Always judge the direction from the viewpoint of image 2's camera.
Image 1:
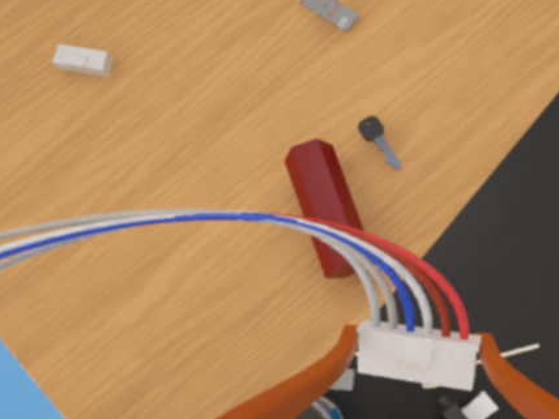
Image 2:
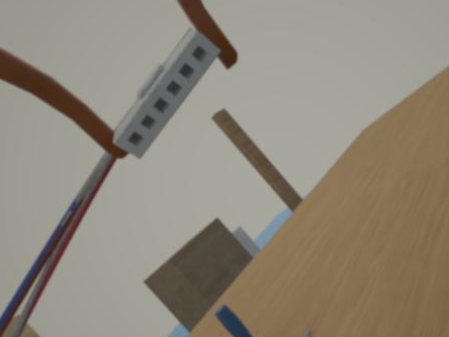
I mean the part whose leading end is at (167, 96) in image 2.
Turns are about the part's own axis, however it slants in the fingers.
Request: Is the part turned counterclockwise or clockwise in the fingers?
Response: counterclockwise
